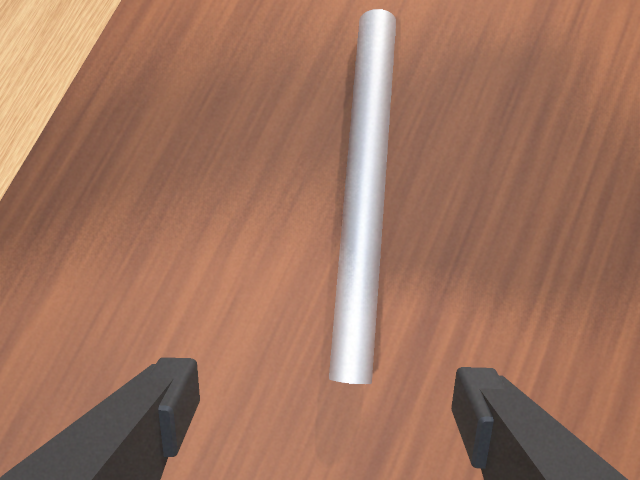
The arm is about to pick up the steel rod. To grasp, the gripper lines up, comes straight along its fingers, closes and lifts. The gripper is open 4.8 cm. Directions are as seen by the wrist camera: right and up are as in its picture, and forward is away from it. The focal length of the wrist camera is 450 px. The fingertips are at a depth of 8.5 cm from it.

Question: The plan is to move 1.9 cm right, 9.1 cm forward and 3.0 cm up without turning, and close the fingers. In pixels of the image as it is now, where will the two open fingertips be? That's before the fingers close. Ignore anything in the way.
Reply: (310, 232) and (433, 235)

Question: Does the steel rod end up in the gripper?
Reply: No.
